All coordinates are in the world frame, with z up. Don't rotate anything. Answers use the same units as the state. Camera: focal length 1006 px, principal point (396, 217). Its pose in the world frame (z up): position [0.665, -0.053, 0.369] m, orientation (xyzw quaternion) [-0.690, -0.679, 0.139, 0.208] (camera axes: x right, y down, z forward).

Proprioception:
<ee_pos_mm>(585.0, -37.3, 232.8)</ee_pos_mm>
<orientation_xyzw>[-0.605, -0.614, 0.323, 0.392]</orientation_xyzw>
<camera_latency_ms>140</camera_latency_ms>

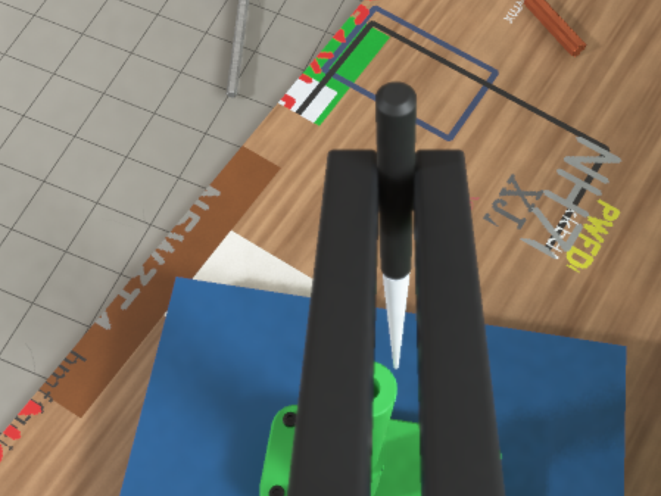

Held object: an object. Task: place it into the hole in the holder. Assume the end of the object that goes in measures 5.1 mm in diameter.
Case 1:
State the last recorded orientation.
[-0.605, -0.614, 0.323, 0.392]
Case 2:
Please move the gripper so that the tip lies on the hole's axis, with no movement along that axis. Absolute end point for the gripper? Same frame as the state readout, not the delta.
(589.9, -43.9, 232.8)
